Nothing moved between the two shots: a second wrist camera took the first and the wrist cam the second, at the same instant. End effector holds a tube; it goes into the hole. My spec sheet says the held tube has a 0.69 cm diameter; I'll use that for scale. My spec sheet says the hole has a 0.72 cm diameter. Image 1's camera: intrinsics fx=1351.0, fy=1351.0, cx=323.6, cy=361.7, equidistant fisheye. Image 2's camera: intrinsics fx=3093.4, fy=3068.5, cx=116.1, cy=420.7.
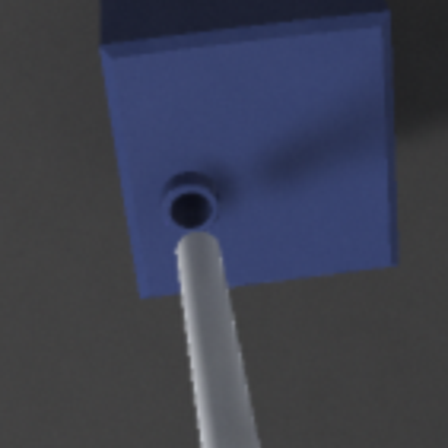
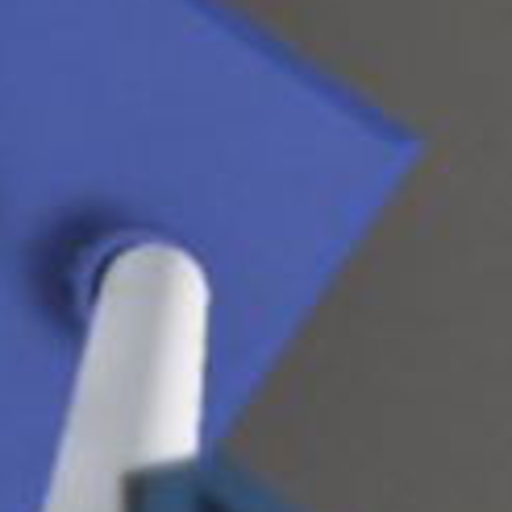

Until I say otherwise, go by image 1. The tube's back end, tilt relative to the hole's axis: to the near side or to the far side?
near side
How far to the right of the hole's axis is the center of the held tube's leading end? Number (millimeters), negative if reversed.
0.5
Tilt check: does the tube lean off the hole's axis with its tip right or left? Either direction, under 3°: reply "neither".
neither
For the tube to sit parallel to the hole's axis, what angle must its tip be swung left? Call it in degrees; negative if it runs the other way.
-1
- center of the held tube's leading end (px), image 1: [198, 251]
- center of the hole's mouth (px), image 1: [191, 210]
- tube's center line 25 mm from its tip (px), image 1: [209, 318]
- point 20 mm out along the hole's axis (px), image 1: [198, 276]
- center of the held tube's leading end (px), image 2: [153, 295]
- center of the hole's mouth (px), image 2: [141, 293]
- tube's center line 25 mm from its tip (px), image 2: [141, 371]
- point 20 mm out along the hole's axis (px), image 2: [166, 309]
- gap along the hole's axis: 12.3 mm
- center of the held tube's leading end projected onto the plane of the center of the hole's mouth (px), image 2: [138, 285]
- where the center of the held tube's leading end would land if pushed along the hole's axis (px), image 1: [193, 211]
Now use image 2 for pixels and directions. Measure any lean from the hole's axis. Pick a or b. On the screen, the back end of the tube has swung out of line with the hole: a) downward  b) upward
a
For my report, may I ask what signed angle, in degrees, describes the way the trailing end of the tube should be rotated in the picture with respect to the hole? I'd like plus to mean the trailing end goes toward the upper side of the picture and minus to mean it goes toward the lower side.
+7°
